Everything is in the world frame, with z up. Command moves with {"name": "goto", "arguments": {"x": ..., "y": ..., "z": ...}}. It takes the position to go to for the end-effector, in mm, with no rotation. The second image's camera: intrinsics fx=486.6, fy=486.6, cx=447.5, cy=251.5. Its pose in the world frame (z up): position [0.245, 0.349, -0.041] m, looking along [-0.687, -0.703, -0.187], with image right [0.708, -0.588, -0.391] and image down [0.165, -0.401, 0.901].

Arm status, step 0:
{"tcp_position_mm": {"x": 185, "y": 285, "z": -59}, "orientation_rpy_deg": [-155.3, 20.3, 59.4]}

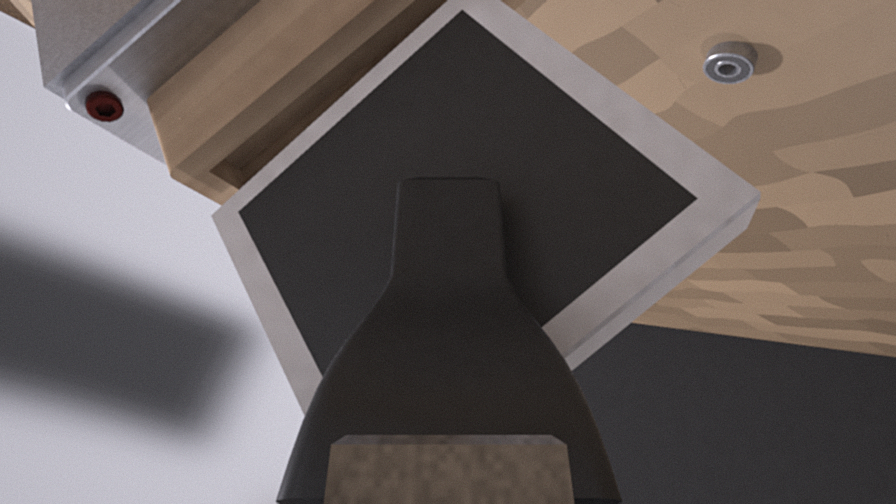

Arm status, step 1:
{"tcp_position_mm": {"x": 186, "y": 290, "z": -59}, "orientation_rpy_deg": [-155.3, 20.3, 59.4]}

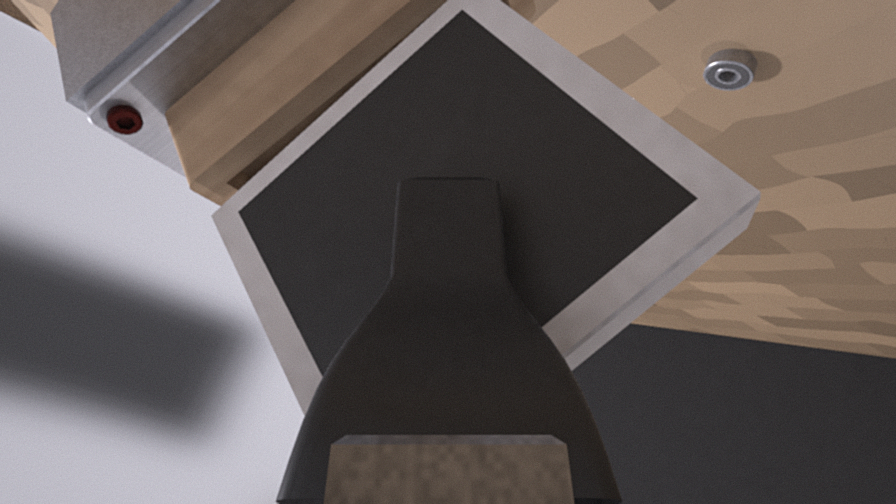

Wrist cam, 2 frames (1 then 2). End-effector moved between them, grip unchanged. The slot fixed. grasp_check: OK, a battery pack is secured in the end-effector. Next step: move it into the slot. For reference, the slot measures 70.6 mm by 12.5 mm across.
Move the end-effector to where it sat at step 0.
{"name": "goto", "arguments": {"x": 185, "y": 285, "z": -59}}

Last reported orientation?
[-155.3, 20.3, 59.4]
